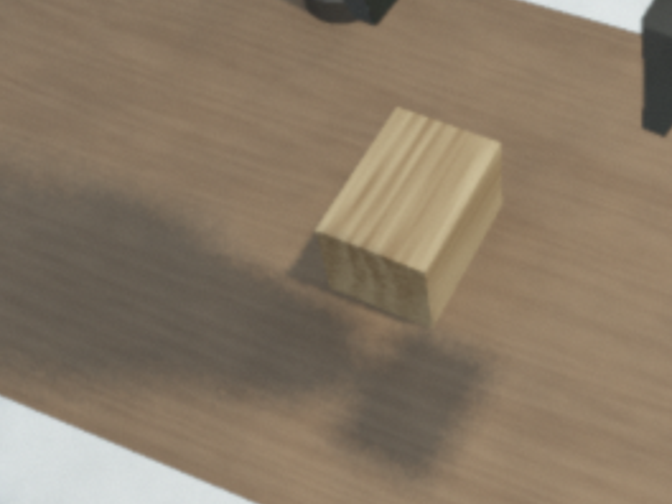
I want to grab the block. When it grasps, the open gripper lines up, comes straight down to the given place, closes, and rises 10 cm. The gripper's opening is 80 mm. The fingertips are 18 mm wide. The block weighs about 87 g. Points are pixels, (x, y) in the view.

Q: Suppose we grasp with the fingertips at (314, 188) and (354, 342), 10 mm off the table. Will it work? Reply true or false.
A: false
